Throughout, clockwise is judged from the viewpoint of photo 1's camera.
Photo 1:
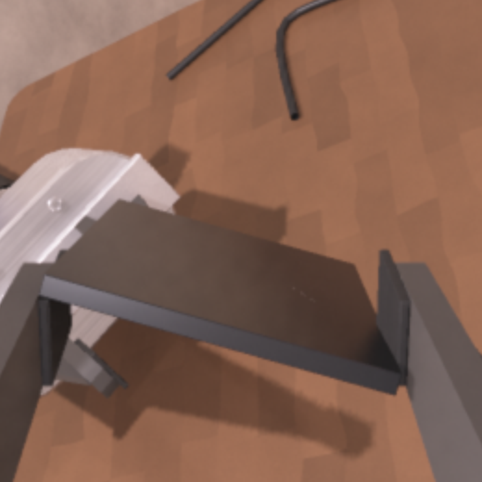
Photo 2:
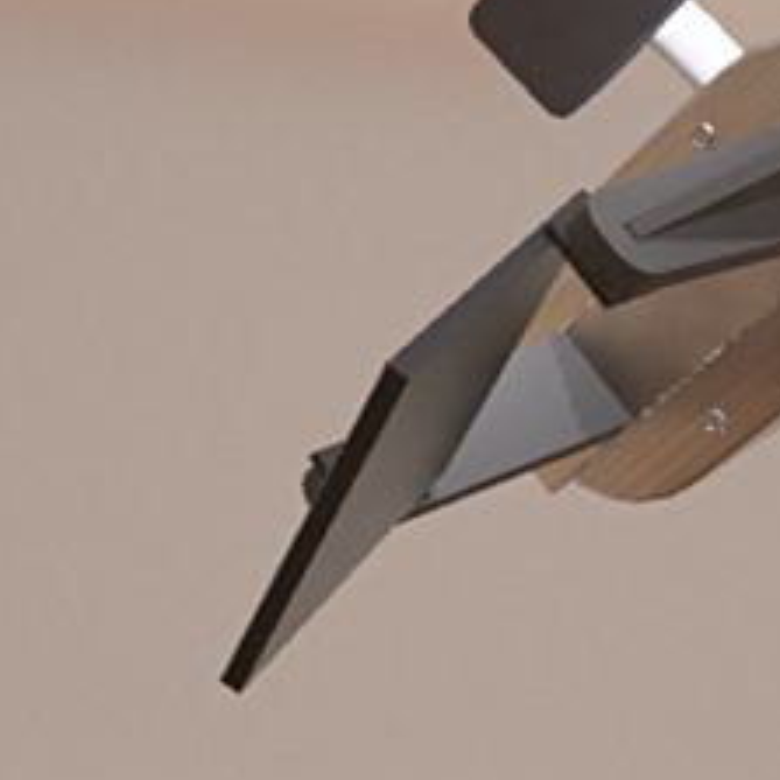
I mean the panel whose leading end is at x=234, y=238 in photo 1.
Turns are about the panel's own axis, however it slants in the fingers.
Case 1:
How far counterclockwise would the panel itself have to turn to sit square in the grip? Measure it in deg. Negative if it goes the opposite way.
15
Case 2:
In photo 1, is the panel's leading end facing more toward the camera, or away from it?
Away
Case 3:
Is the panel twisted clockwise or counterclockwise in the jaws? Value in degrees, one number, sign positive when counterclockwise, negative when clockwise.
-15
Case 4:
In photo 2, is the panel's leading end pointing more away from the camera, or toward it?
Toward
